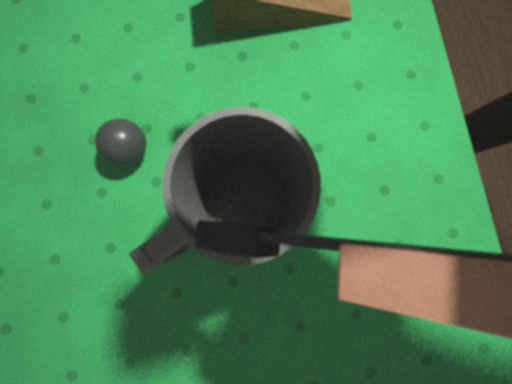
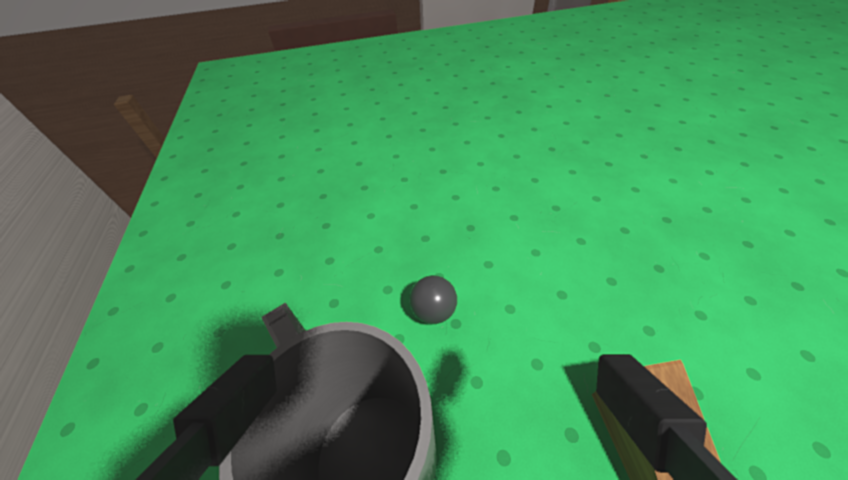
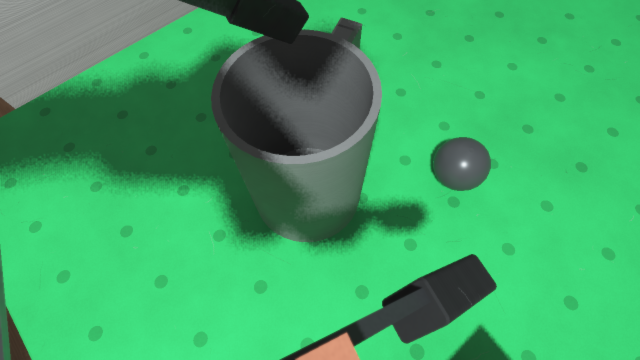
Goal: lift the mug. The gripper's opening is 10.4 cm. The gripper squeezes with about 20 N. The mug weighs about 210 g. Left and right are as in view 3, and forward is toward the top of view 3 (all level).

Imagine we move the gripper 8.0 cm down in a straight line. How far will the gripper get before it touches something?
About 2.7 cm
